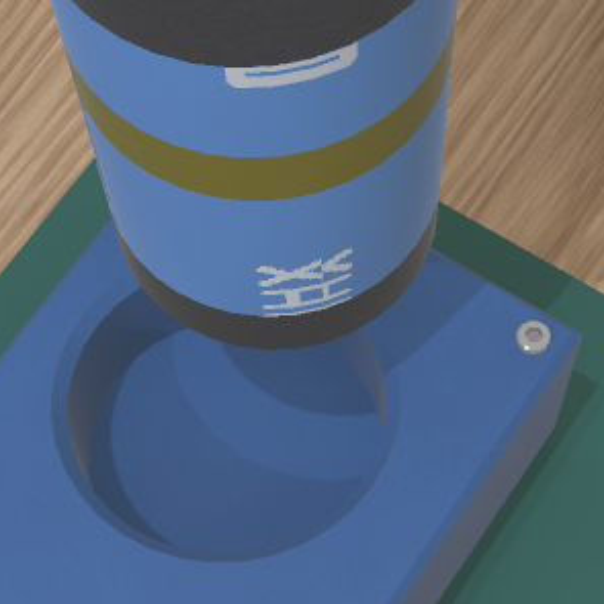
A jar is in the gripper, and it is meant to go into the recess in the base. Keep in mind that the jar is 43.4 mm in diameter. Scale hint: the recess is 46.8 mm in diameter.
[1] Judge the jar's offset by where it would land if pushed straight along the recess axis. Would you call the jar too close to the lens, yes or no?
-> No
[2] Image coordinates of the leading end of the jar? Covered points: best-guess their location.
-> (277, 212)
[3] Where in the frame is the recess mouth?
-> (225, 397)
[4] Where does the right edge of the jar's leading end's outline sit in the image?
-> (420, 194)
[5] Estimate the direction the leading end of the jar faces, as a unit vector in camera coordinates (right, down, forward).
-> [0.01, 0.30, 0.96]
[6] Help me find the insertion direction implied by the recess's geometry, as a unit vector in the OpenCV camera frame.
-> [0.01, 0.30, 0.96]
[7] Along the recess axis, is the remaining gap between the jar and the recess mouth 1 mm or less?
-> No
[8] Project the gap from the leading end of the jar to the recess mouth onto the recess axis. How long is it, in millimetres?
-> 19.9 mm
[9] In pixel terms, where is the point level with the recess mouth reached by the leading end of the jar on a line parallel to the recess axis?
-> (284, 286)
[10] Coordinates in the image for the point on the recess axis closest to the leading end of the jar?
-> (213, 332)
